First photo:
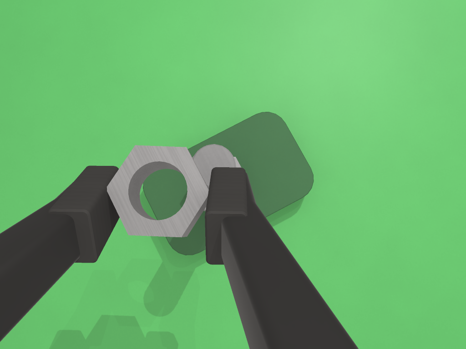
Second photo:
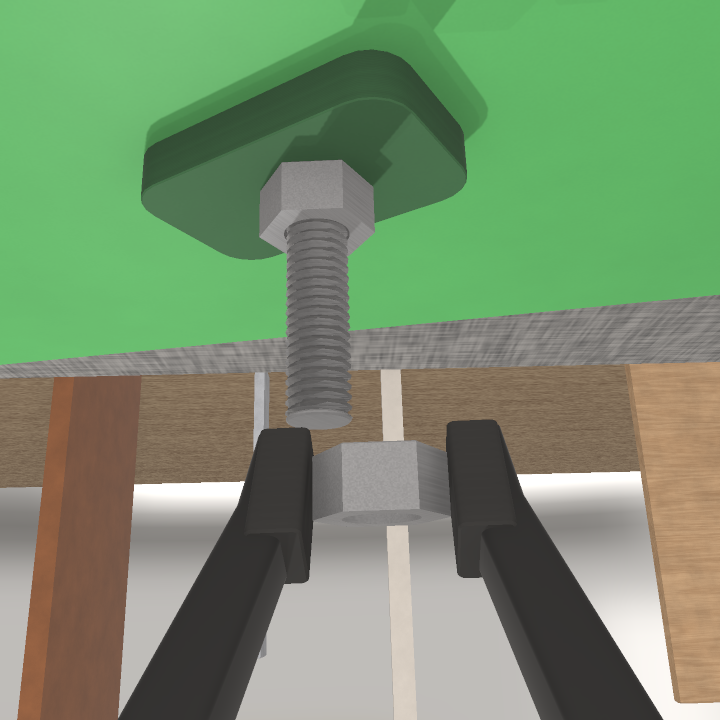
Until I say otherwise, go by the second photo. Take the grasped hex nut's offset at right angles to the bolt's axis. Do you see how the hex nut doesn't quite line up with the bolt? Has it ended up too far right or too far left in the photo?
It's ended up too far right.

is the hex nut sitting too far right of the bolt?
yes

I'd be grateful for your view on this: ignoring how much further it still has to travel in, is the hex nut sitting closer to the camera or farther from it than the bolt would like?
closer

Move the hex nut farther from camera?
Yes

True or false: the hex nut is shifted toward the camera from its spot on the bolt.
True
